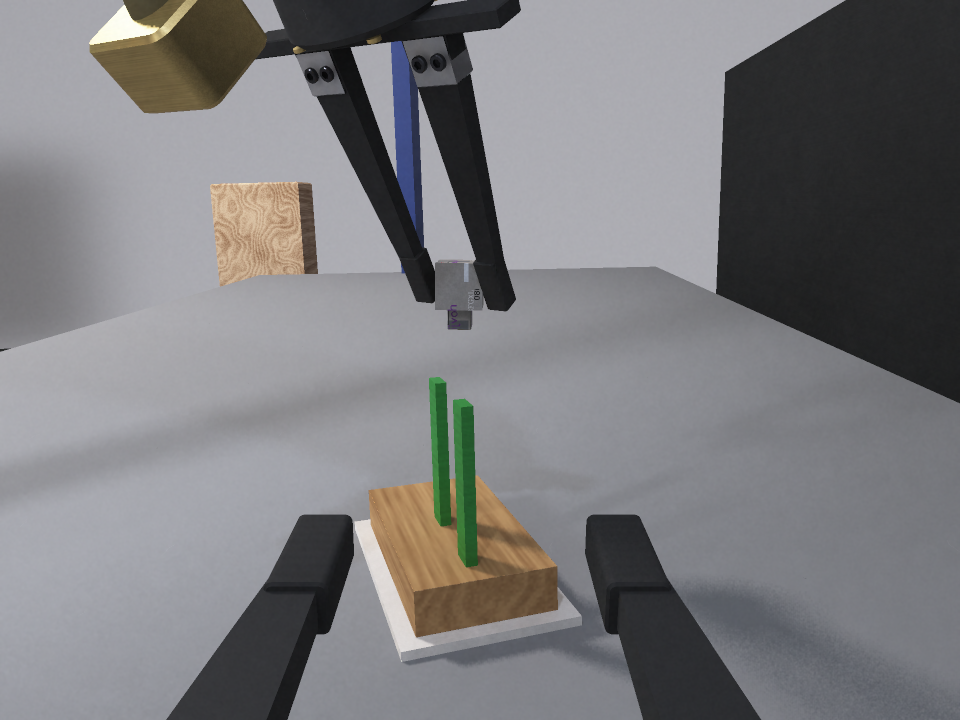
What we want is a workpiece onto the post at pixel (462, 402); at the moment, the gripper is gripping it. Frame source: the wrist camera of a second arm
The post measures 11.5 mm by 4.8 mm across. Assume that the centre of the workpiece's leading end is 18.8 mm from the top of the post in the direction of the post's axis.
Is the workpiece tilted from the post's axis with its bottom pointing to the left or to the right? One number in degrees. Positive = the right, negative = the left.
-2.0

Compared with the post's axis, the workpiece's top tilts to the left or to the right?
Right

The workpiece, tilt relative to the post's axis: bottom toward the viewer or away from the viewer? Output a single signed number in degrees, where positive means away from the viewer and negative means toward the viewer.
-1.5

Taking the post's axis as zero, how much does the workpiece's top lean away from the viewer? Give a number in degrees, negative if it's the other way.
1.5

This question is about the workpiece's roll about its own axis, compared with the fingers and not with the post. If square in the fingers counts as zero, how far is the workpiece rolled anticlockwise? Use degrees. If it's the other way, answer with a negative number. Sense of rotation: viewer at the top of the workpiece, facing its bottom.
31.9

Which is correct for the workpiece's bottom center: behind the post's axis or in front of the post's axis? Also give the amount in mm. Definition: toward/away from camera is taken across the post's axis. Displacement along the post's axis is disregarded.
Behind, 61.3 mm

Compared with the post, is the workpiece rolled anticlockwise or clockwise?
Clockwise

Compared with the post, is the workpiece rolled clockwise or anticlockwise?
Clockwise
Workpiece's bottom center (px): (460, 327)
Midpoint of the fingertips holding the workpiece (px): (464, 300)
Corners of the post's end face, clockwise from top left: (452, 399), (464, 398), (473, 406), (460, 407)
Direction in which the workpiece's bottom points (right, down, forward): [-0.01, 0.98, 0.18]
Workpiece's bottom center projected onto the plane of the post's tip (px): (461, 367)
